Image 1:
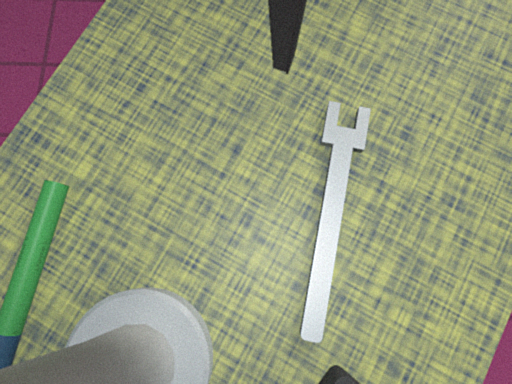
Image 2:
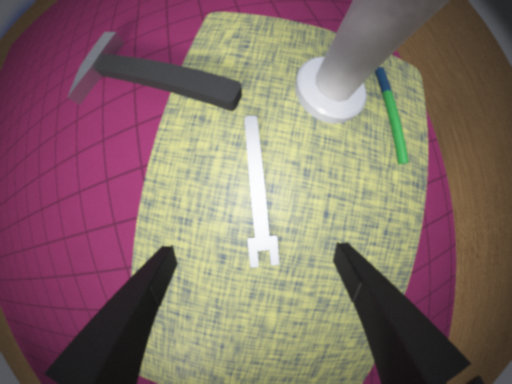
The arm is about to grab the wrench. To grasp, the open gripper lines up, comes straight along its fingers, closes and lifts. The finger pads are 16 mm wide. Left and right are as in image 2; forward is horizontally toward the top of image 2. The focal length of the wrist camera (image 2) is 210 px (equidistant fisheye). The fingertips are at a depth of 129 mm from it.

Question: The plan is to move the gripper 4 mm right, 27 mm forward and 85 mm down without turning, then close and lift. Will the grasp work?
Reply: Yes.

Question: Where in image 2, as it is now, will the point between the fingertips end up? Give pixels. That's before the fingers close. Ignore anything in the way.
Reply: (258, 210)

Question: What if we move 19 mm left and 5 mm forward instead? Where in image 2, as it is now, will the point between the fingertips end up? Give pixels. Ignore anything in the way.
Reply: (225, 248)

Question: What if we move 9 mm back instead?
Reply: (255, 269)

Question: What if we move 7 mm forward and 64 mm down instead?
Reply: (254, 231)

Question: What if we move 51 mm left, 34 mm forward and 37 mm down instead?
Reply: (193, 203)
